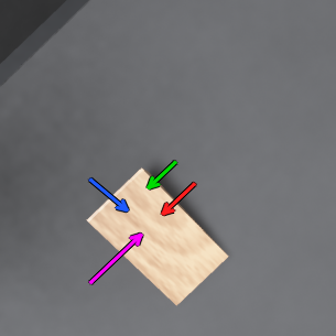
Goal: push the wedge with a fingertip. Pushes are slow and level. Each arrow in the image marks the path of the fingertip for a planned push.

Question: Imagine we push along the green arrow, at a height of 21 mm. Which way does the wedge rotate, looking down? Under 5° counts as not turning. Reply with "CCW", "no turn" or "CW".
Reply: CCW
